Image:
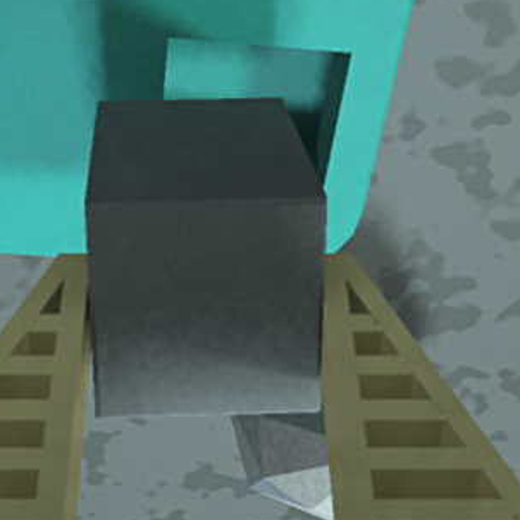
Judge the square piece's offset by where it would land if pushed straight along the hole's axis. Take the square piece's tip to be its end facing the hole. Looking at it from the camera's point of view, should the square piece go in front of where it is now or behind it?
front
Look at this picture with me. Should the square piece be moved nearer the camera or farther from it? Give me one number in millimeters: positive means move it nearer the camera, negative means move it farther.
+1.2 mm
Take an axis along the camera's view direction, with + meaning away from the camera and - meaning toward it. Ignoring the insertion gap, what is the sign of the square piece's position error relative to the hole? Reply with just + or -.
+
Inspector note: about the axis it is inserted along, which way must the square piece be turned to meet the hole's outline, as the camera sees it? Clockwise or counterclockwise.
clockwise
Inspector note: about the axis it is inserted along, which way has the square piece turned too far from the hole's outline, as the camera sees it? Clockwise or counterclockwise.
counterclockwise
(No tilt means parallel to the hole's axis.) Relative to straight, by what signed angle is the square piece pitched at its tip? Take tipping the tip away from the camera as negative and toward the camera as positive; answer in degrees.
-21°
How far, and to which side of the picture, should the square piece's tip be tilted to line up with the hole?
3° to the right
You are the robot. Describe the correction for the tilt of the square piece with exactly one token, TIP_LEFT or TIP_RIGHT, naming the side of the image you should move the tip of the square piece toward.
TIP_RIGHT
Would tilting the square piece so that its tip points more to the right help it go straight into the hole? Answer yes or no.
yes
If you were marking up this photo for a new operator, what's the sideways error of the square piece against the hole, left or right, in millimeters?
Left, 7.9 mm
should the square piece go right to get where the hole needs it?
yes
